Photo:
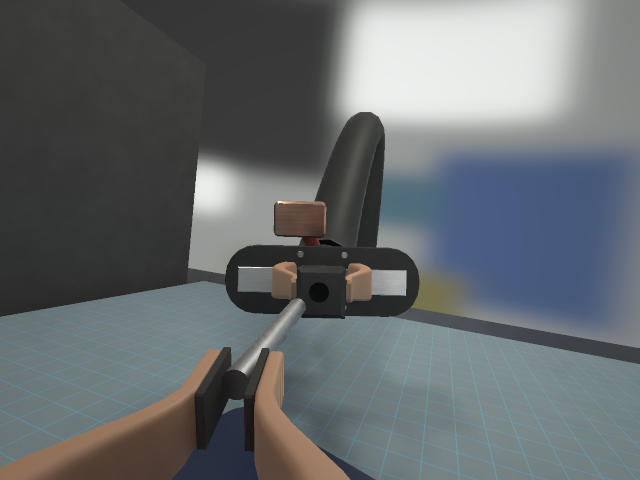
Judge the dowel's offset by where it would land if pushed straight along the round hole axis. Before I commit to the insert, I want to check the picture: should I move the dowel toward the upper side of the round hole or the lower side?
Move it toward the upper side in the picture.
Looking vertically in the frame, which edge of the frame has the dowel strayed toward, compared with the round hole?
The bottom edge
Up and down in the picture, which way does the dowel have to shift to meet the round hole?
Up
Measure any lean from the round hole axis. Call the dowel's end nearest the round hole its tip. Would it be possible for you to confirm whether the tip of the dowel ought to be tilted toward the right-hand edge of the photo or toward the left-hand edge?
It ought to be tilted toward the left-hand edge.
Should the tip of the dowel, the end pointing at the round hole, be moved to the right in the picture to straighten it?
No
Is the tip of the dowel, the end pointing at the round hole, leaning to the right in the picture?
Yes
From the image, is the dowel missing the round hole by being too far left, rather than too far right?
Yes
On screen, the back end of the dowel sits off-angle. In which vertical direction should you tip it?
Up
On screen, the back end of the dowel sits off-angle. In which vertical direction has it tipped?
Down
